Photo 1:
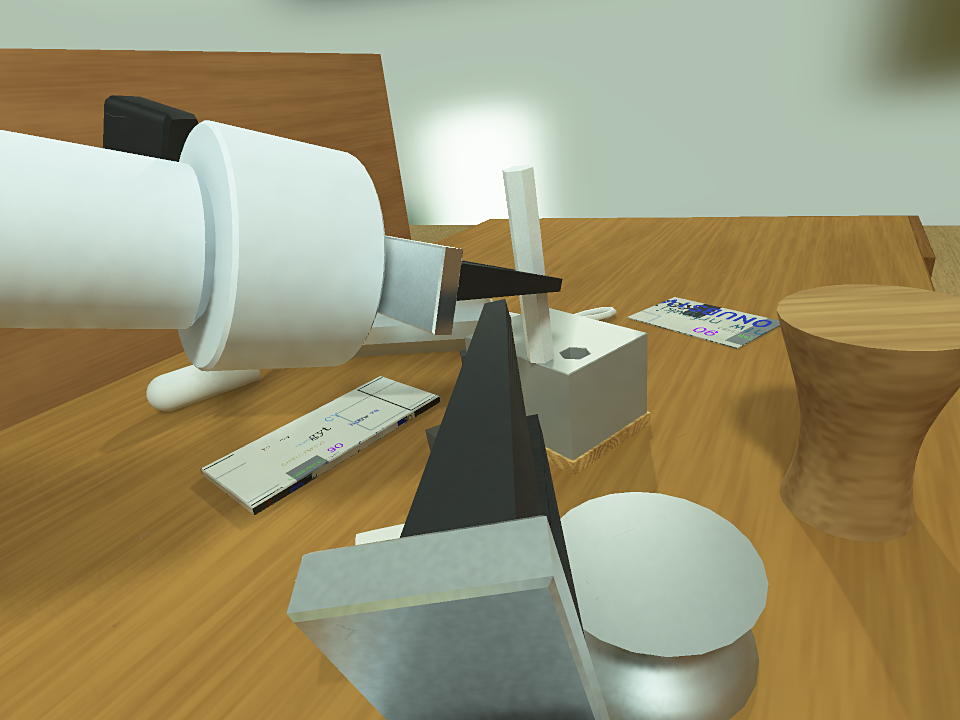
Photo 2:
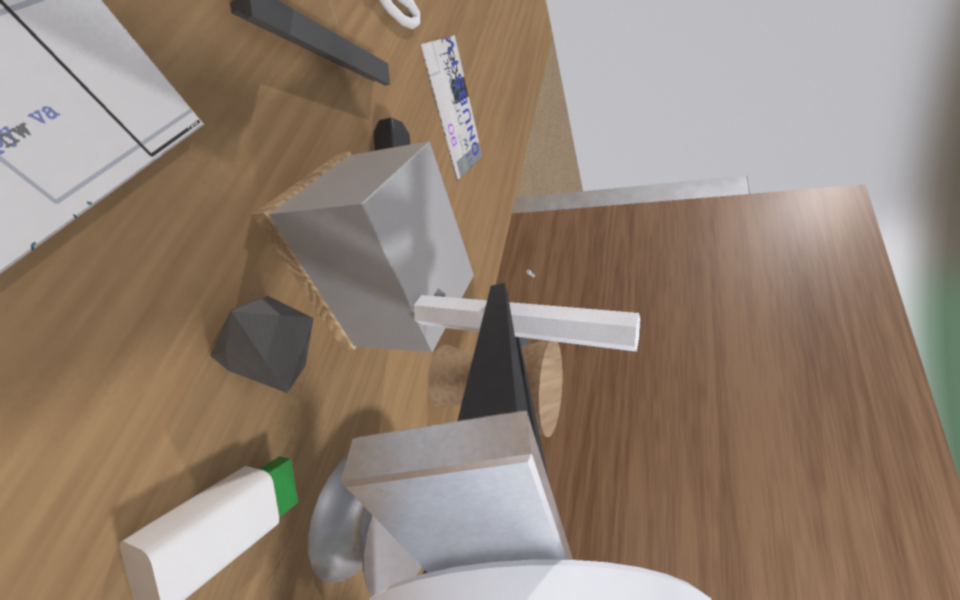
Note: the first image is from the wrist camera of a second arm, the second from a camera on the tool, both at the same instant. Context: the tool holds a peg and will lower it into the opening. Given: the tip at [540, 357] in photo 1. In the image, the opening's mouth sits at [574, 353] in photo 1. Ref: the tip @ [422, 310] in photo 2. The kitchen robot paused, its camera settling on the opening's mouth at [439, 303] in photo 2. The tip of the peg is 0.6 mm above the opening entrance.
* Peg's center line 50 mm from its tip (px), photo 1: [527, 246]
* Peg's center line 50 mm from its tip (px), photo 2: [543, 322]
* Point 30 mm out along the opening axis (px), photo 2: [505, 305]
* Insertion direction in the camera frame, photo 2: [-0.91, -0.01, 0.41]
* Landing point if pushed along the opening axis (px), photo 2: [420, 310]
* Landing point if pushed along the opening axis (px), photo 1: [540, 358]
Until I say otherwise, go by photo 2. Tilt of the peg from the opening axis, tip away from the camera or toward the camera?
Away
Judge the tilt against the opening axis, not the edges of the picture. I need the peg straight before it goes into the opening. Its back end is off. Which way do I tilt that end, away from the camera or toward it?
Away from the camera.
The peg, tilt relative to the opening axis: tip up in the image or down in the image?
Up
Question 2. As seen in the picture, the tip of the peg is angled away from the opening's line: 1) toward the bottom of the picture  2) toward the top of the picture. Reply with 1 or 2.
2
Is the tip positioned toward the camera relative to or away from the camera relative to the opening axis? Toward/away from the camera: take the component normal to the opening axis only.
Toward
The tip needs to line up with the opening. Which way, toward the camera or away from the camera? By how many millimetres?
Away, 15.0 mm
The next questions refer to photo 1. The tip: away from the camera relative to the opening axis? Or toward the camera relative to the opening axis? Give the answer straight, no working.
Toward
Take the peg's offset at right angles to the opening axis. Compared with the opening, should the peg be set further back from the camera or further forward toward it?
Further back
